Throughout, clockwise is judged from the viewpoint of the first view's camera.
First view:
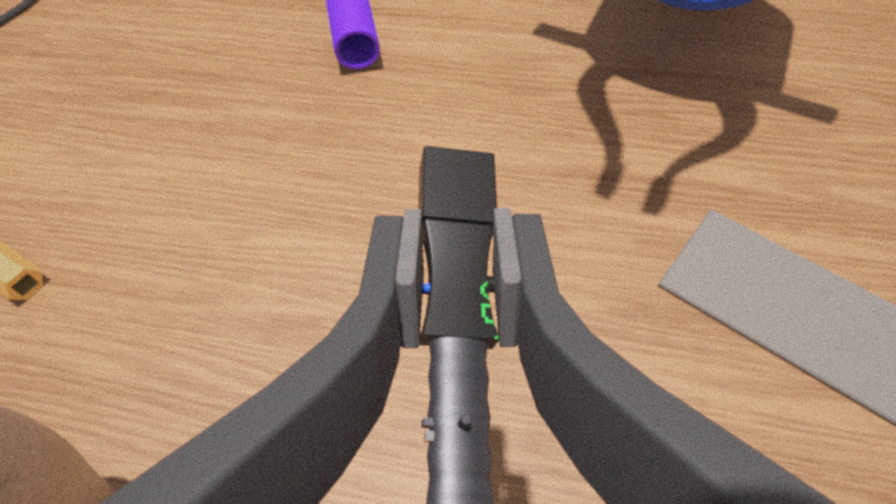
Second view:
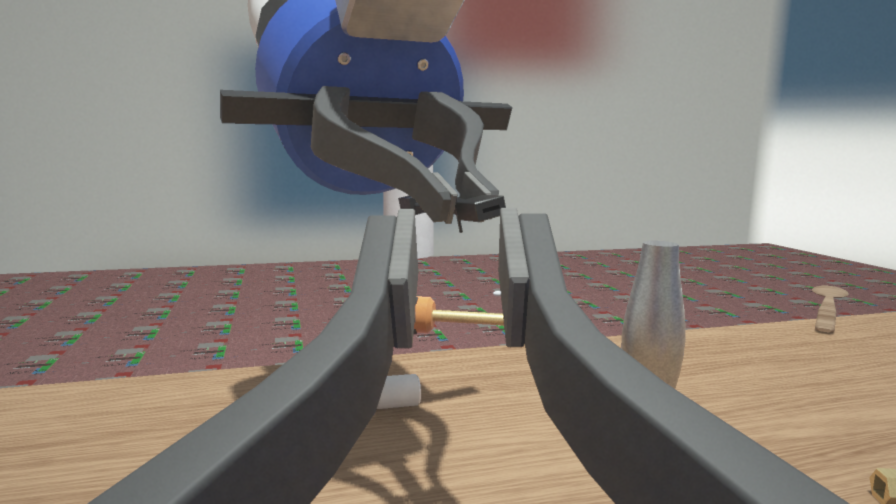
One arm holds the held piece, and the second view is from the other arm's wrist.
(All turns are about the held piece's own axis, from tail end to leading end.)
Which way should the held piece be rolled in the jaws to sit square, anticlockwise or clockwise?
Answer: anticlockwise
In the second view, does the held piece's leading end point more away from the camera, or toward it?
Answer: toward
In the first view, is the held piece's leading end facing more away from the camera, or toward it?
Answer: away
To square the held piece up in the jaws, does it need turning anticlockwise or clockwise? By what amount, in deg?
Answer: anticlockwise, 11°
